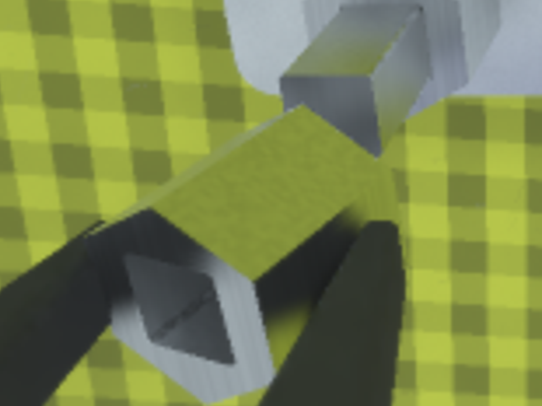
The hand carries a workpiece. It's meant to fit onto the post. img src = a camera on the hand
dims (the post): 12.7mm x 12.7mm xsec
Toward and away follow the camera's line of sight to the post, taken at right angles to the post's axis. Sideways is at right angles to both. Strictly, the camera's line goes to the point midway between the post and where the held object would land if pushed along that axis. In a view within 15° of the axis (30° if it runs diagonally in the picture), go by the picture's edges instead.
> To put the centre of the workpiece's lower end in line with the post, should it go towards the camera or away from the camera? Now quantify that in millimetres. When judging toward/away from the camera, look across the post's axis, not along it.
towards, 1.7 mm
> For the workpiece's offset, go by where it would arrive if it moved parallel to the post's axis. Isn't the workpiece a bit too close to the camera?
No
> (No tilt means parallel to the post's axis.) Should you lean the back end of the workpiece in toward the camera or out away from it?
toward
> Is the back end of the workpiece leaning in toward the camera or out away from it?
away
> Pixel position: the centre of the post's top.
[331, 117]
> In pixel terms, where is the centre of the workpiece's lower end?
[323, 197]
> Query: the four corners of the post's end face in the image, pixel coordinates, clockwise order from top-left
[277, 75], [370, 75], [383, 157], [292, 157]
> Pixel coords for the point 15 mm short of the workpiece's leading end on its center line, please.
[240, 262]
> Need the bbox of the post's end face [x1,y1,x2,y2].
[277, 75, 383, 157]
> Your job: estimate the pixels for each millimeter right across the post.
7.5
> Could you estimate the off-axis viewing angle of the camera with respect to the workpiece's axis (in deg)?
52 deg
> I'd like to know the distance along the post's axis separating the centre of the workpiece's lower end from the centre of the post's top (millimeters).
14.2 mm
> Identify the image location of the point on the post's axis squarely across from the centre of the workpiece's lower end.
[294, 166]
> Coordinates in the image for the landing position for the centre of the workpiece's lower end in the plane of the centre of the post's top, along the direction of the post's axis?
[358, 146]
